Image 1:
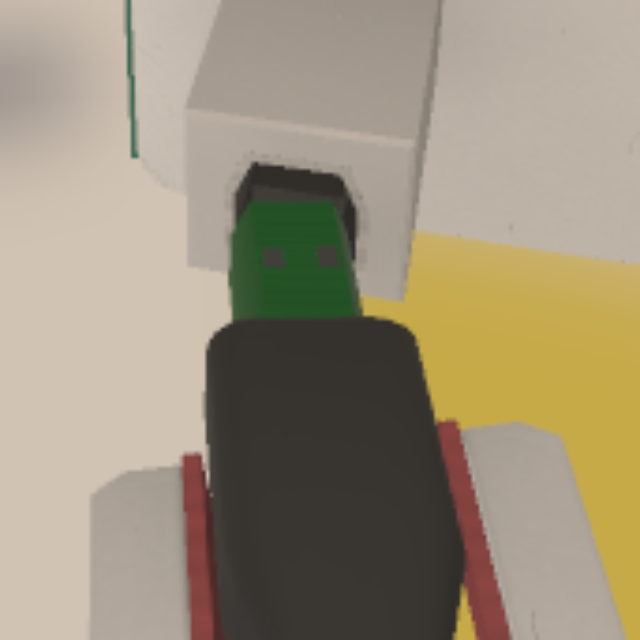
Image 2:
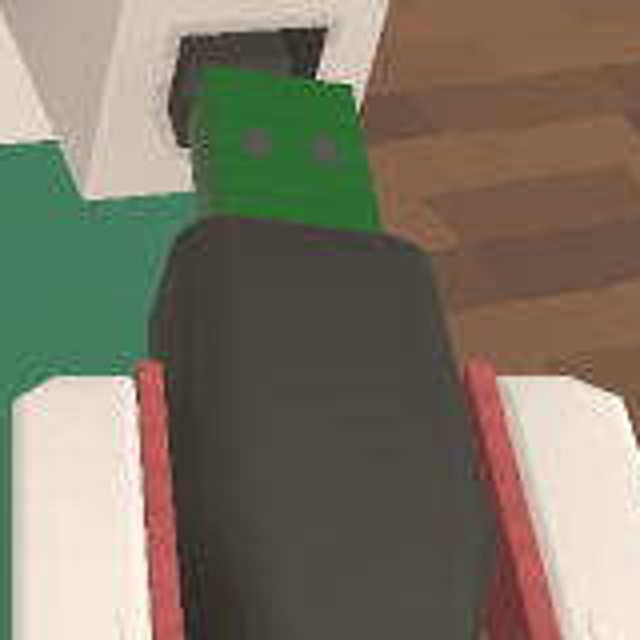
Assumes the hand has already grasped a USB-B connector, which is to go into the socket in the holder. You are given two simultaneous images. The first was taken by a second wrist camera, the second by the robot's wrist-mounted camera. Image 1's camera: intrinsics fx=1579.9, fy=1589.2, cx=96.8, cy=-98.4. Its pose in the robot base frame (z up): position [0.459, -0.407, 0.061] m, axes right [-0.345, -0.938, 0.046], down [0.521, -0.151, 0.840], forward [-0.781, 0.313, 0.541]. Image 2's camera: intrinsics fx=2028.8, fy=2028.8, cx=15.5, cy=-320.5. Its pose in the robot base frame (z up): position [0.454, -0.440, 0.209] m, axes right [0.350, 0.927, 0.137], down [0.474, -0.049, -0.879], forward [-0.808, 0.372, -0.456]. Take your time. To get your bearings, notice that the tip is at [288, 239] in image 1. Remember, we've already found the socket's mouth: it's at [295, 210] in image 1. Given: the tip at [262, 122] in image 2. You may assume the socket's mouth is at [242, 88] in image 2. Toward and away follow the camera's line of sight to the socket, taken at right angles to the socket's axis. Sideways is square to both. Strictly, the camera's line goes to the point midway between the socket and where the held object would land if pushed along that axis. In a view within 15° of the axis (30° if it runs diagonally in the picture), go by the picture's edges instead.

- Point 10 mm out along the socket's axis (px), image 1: [270, 317]
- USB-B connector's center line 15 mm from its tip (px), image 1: [314, 410]
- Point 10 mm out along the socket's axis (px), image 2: [313, 215]
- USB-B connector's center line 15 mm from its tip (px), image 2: [295, 340]
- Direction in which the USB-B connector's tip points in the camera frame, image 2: [0.00, -0.50, 0.87]
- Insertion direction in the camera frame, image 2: [-0.27, -0.48, 0.84]
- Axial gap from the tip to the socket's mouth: 0.003 m
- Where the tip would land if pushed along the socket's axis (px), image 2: [242, 88]
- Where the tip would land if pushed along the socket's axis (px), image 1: [295, 210]
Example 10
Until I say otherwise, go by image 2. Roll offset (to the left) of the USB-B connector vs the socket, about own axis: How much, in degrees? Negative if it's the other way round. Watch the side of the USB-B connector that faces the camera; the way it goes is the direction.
-2
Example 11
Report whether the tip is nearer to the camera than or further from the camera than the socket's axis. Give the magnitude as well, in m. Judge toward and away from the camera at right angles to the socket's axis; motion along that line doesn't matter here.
0.000 m
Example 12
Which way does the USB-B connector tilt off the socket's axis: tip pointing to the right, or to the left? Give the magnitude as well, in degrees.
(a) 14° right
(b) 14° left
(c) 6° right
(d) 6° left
a
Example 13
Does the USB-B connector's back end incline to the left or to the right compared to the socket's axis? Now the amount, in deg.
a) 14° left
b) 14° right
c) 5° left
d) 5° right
a
